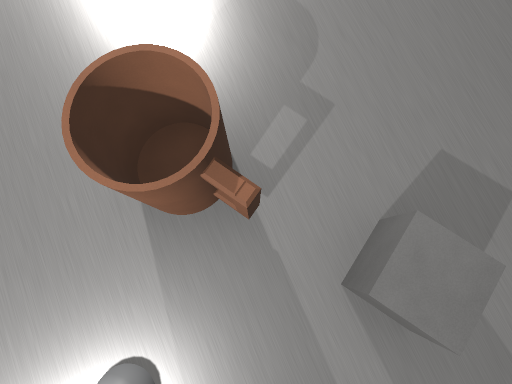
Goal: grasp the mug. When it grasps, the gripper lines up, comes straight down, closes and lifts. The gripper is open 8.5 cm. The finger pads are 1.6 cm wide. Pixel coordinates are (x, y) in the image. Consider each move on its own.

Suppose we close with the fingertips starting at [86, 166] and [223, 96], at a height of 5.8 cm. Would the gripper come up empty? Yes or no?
No

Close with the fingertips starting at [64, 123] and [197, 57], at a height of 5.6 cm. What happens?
It slips out as the fingers close.

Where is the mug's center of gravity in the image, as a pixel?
[178, 155]
